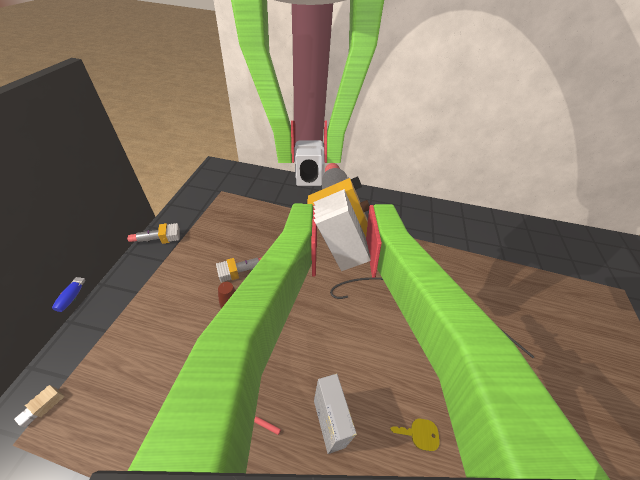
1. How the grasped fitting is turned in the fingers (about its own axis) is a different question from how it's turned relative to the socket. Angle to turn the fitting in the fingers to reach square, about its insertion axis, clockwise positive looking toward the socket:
+24.7°
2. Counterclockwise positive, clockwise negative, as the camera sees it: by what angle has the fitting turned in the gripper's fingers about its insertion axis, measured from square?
24.7°
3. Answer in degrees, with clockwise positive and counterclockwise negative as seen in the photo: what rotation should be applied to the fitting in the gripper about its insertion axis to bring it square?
+24.7°
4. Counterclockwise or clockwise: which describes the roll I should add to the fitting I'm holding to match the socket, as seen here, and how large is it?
Clockwise, 24.7°.
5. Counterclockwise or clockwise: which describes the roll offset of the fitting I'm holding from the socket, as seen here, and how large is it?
Counterclockwise, 24.7°.
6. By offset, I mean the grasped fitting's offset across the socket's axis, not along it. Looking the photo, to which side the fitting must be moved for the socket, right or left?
Left
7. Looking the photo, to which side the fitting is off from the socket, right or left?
Right
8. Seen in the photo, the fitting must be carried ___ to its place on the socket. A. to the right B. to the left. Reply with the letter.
B
